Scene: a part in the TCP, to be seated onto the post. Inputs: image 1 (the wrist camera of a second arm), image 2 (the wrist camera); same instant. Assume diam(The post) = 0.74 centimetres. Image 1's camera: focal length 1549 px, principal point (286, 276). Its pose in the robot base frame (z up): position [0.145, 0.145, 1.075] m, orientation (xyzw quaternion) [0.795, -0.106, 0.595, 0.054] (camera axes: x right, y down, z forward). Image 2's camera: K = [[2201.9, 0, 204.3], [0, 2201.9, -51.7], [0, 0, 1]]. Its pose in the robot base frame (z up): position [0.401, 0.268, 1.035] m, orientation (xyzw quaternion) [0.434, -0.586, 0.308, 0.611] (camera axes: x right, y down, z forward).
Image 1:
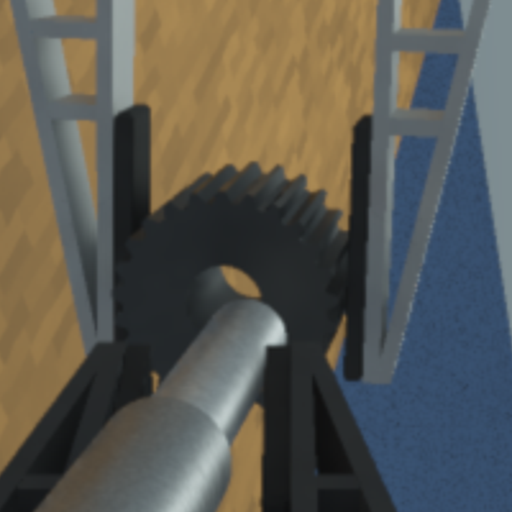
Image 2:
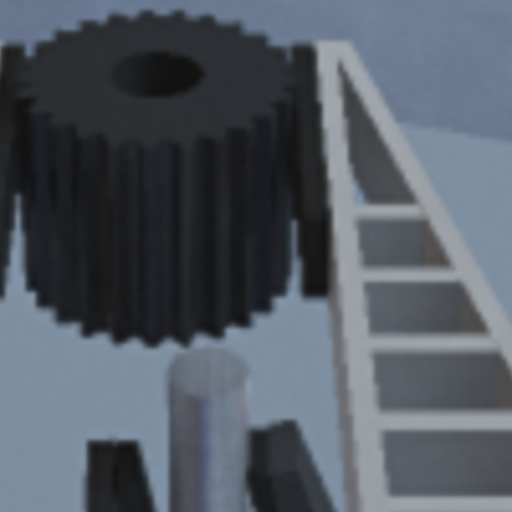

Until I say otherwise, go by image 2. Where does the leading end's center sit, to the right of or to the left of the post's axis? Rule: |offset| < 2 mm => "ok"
Left
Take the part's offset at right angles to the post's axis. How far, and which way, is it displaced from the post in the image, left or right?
4.4 mm left
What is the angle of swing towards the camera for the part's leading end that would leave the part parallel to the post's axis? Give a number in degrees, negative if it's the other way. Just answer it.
0.0
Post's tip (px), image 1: (246, 337)
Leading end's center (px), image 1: (223, 304)
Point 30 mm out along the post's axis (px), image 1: (292, 267)
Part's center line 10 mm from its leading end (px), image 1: (240, 281)
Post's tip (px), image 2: (208, 371)
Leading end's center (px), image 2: (158, 268)
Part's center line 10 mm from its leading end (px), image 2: (157, 169)
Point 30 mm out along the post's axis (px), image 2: (208, 77)
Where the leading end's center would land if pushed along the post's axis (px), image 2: (159, 372)
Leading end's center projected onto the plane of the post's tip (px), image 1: (201, 332)
